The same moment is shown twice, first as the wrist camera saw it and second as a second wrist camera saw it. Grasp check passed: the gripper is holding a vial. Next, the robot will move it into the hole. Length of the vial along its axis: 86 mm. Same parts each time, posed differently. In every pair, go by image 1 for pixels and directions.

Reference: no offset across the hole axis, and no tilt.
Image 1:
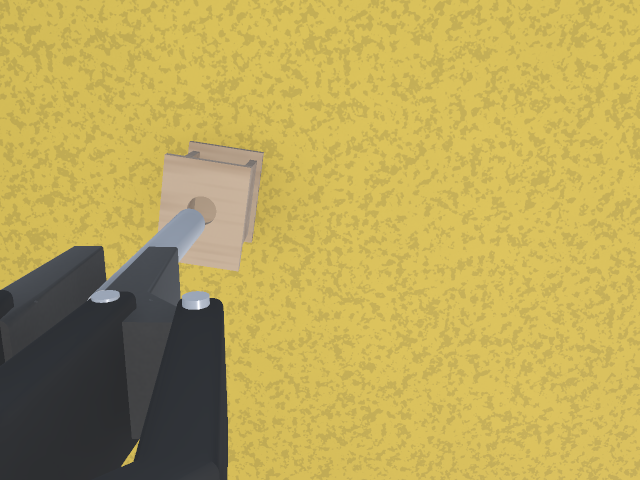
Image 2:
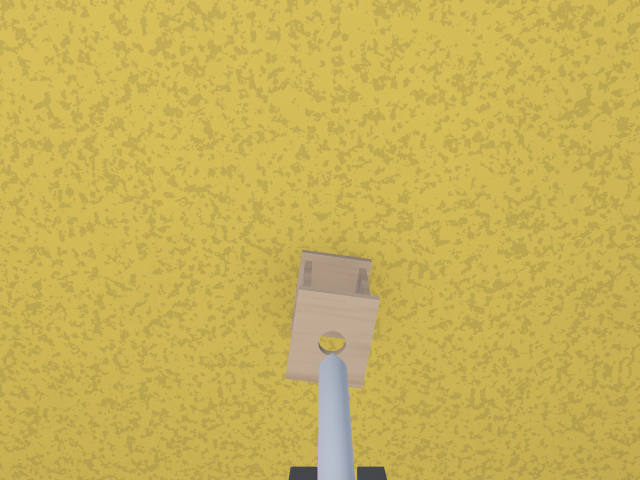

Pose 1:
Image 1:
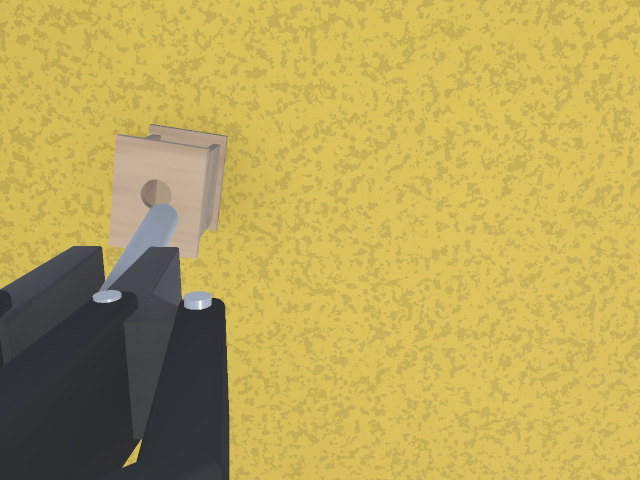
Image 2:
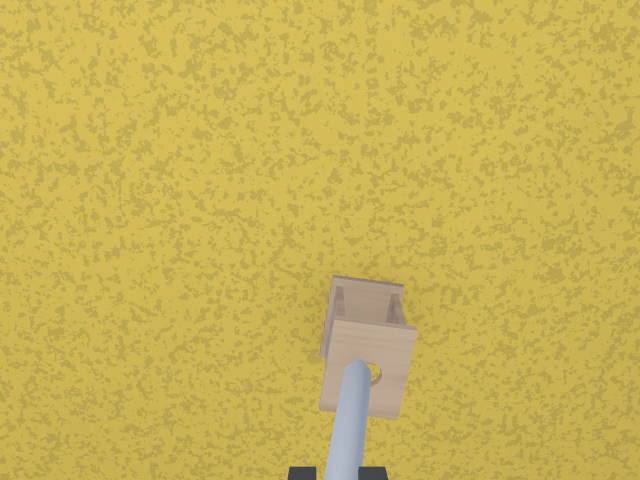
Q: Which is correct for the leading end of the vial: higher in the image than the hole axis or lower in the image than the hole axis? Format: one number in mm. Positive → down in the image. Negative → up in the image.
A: 6
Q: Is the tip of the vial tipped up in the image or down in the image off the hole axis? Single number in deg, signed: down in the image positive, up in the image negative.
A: -2
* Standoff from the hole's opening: 0 mm

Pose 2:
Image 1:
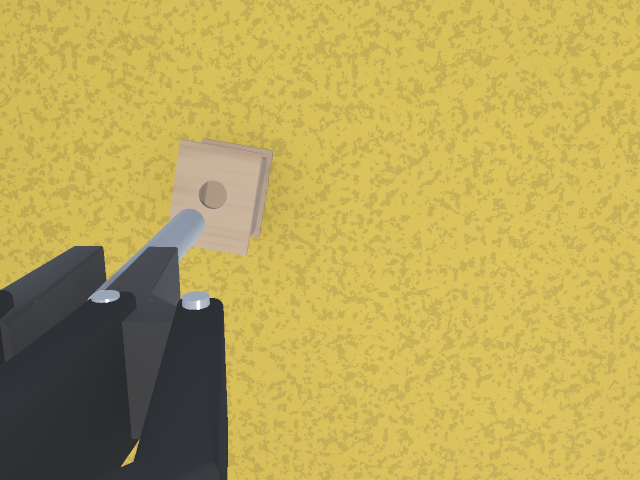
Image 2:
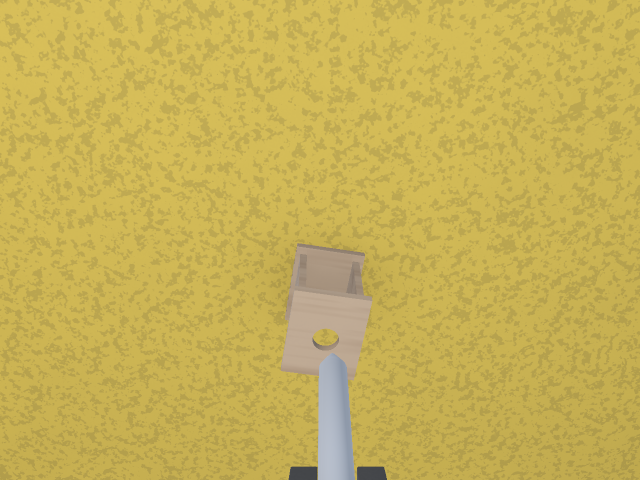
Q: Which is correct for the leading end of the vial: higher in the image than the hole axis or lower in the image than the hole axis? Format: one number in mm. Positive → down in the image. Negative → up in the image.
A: 6
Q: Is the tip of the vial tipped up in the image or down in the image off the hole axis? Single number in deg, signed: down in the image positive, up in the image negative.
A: -6
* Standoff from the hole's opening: 19 mm

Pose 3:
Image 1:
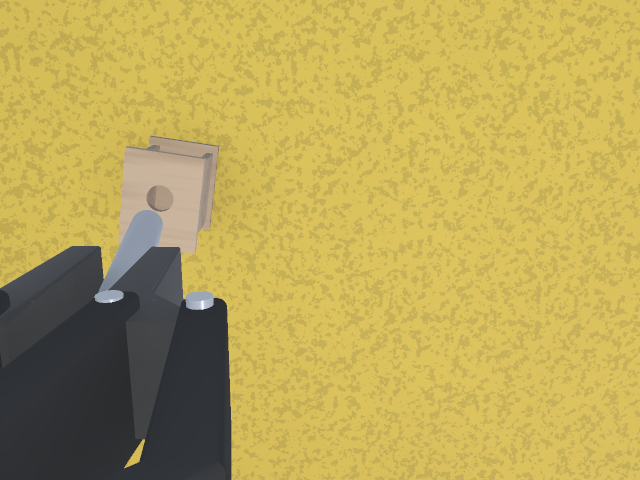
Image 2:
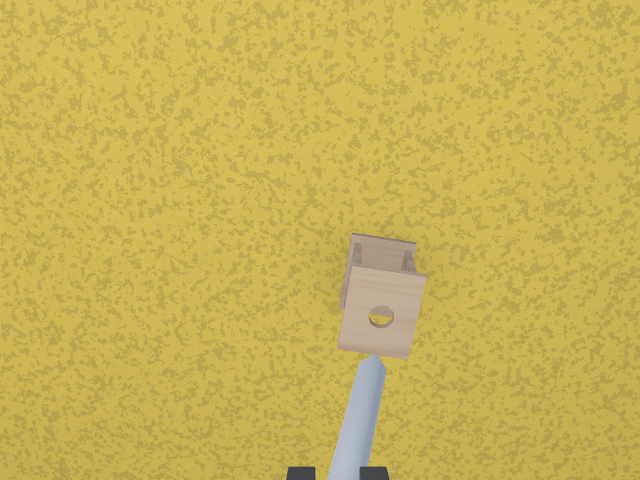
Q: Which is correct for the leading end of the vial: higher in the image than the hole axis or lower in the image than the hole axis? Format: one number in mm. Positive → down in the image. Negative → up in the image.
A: 0
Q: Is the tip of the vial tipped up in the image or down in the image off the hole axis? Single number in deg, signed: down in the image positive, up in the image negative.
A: 0
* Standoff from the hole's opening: 33 mm

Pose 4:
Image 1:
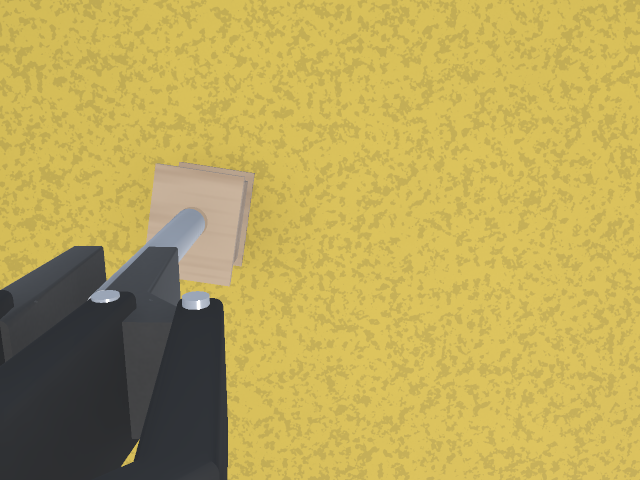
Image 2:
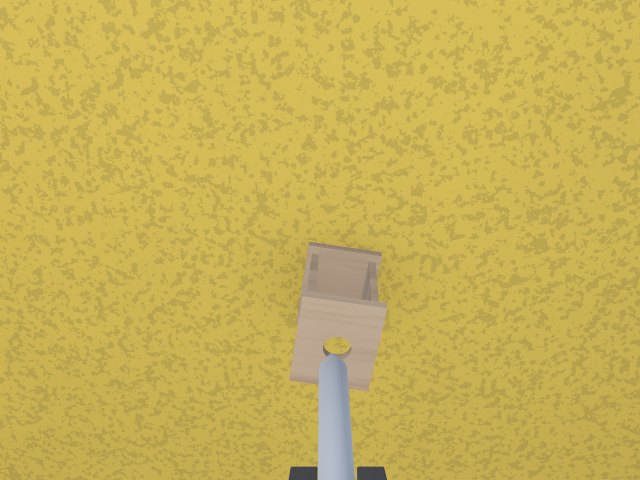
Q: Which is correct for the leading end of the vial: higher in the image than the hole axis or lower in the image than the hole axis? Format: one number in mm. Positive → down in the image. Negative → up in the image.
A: -2
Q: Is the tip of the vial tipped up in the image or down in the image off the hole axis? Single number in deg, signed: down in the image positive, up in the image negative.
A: -8
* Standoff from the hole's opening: 2 mm
